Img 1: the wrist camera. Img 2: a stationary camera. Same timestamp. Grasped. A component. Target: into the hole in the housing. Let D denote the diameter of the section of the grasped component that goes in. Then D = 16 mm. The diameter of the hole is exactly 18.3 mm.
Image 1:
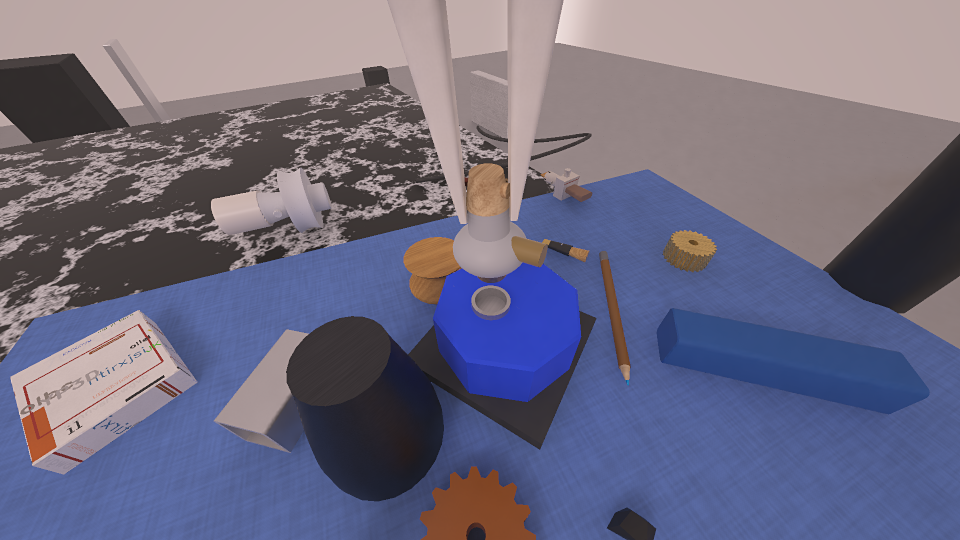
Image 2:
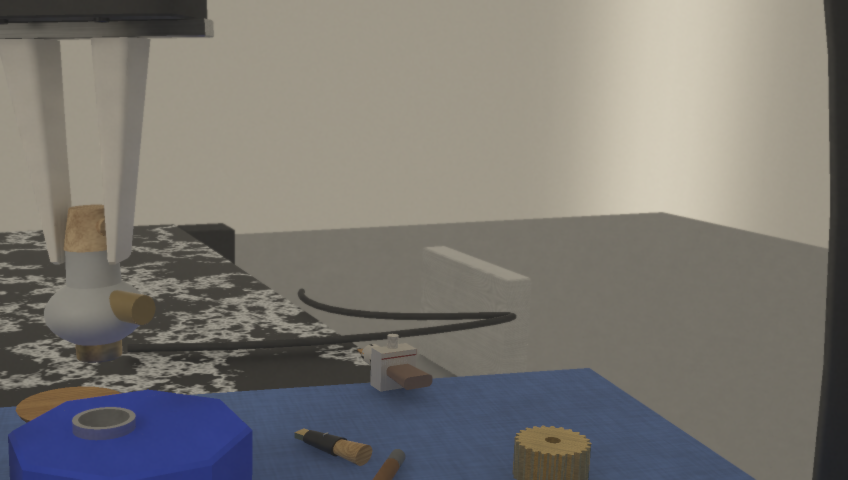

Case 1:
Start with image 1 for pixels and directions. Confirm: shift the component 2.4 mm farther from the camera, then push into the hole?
No. Swing the component's upper end 3.0° right, pivoting on its tip. Then make that move, and push it straight in.
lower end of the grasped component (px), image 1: (491, 272)
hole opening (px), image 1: (490, 299)
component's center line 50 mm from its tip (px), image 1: (486, 183)
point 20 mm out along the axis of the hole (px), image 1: (491, 275)
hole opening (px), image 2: (104, 417)
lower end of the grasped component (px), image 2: (99, 356)
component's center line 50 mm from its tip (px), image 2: (89, 221)
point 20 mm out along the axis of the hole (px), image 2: (102, 366)
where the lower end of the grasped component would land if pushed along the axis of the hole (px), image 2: (101, 420)
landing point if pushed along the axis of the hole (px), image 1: (491, 303)
